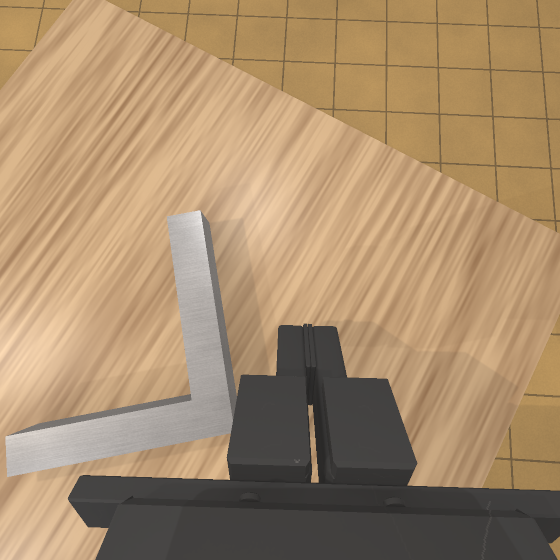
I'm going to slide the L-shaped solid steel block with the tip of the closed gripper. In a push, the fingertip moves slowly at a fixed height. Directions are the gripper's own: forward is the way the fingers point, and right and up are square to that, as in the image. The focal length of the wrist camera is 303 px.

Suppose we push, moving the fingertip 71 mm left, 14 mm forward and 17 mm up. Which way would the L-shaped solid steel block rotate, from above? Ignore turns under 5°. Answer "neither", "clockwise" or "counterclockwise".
counterclockwise

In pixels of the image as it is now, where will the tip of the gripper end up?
(149, 288)

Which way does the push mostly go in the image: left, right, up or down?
left

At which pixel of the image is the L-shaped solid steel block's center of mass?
(164, 367)

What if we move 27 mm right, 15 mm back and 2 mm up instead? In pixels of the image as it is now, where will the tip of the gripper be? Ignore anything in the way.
(377, 368)
